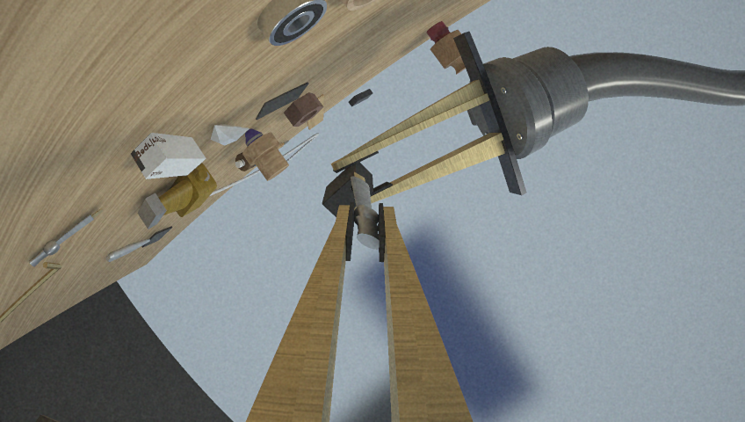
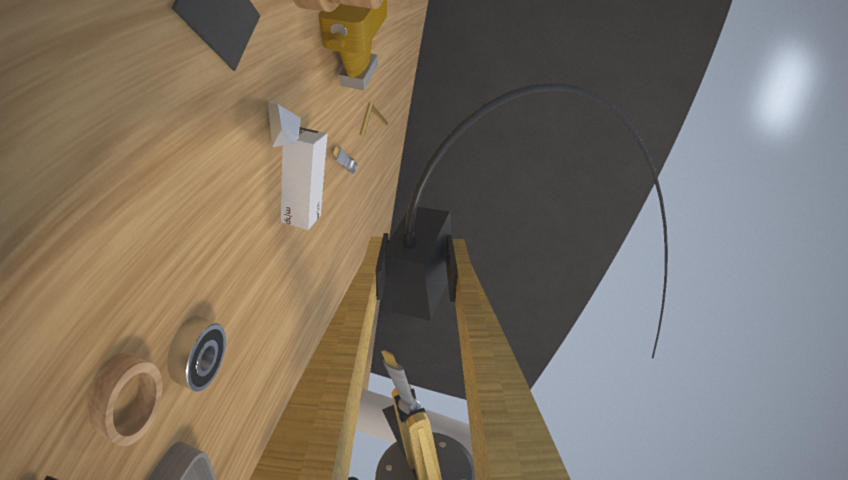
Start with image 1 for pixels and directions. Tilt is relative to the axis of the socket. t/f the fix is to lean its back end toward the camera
true
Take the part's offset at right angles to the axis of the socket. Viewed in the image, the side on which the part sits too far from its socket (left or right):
Right
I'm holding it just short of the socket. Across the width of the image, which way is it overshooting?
To the right.
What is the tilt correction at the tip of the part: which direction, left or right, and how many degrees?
Right, 5°
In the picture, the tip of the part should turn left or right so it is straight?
right
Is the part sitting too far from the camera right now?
No
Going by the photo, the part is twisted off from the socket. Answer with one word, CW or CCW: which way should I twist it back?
CW
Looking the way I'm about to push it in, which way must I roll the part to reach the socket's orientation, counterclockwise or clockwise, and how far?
Clockwise, 13°.
